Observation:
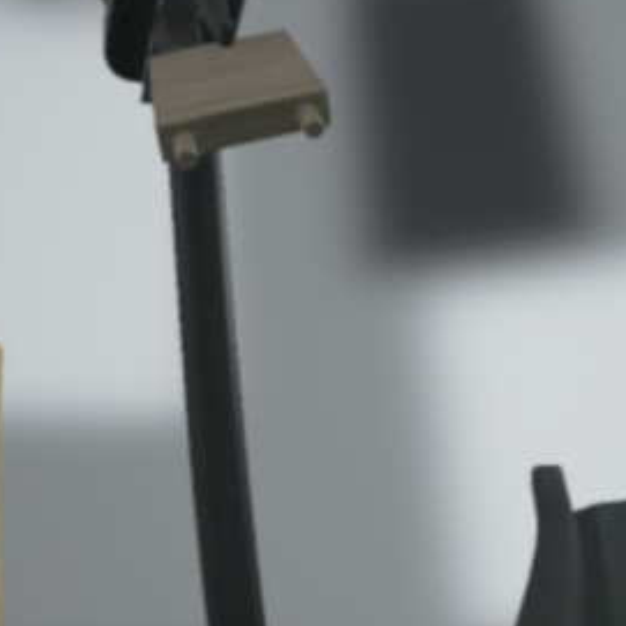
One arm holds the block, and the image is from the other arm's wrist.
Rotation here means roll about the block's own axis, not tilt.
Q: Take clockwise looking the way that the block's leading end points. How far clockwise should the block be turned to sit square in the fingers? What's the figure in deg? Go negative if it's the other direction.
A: -21.6
